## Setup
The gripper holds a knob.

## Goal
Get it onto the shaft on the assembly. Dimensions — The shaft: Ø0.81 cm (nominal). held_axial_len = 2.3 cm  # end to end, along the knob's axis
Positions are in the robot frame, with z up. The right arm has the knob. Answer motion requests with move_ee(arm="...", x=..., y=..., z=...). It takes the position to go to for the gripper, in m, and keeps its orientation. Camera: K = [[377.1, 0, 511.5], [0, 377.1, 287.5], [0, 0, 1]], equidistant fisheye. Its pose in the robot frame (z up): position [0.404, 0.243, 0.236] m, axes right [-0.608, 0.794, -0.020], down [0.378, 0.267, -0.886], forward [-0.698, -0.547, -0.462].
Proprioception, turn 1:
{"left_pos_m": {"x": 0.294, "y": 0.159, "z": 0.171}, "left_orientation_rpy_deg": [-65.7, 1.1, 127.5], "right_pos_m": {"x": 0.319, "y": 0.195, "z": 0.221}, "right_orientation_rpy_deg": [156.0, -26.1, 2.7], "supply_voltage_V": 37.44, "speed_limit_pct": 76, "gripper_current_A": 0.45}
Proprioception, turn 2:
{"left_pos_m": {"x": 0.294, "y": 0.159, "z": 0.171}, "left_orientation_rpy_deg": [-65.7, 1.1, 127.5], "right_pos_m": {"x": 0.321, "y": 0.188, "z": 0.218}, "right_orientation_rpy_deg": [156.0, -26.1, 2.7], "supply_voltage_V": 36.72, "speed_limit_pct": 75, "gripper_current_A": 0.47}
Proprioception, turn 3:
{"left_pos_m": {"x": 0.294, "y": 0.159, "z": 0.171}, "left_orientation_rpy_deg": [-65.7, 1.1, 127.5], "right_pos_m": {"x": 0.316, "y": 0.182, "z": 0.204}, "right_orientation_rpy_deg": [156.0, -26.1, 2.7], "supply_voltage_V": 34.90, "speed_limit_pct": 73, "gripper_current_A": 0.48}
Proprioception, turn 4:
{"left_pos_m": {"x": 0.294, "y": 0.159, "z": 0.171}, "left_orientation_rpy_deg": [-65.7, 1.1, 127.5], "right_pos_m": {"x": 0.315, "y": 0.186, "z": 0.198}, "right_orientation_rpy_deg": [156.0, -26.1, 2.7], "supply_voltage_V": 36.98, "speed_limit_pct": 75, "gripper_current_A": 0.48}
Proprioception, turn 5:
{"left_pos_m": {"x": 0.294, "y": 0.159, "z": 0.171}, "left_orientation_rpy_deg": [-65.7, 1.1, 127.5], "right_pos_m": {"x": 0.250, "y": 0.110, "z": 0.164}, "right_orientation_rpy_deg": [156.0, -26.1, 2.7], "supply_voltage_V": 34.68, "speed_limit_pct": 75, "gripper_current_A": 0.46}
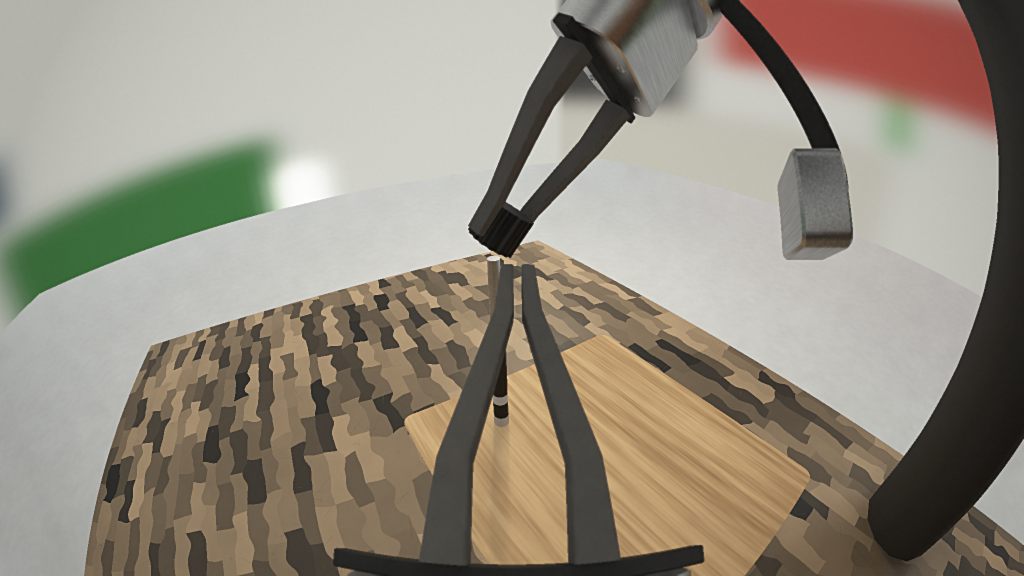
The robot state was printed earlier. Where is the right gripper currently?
{"x": 0.250, "y": 0.110, "z": 0.164}
